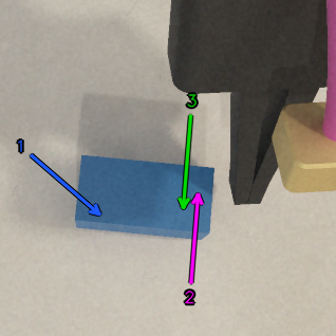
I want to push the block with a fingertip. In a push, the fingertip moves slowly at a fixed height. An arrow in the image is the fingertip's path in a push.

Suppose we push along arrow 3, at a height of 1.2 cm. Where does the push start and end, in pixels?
From (190, 116) to (183, 207)

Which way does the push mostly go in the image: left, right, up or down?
down

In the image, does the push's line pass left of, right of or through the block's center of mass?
Right of it

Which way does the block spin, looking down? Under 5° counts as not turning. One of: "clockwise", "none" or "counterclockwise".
clockwise
